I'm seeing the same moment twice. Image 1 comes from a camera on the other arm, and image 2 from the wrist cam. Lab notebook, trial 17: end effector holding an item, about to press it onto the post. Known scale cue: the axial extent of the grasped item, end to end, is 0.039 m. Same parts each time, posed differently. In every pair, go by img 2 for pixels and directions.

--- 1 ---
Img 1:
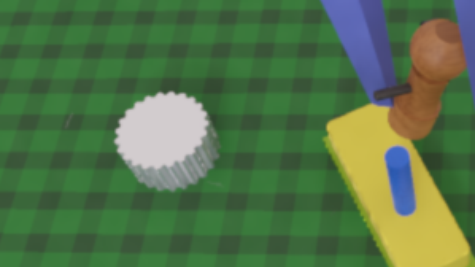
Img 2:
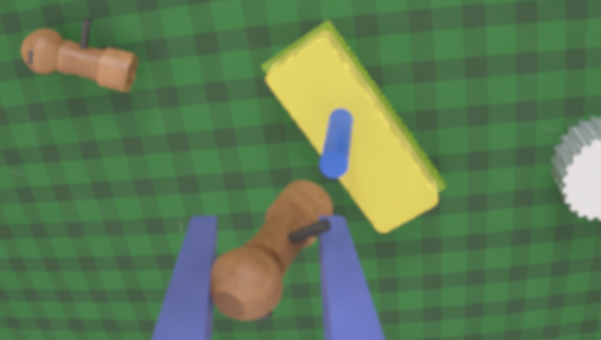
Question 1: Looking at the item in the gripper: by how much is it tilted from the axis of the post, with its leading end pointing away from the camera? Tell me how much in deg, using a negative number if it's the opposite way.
-8
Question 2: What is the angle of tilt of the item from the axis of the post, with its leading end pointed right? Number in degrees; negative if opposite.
16
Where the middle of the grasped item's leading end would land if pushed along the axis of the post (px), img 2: (315, 168)

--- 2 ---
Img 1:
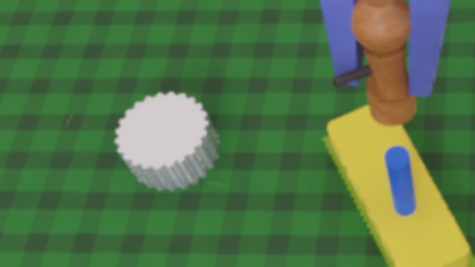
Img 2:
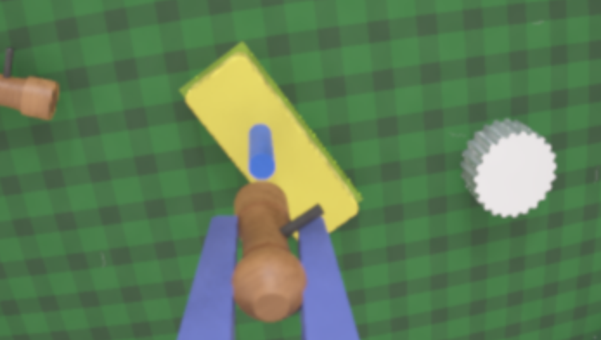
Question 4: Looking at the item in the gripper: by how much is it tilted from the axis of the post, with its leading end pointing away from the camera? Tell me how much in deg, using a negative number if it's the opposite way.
-9
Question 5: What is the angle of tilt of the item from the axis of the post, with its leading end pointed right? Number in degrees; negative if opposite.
-1
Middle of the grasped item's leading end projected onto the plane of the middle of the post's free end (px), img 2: (259, 172)
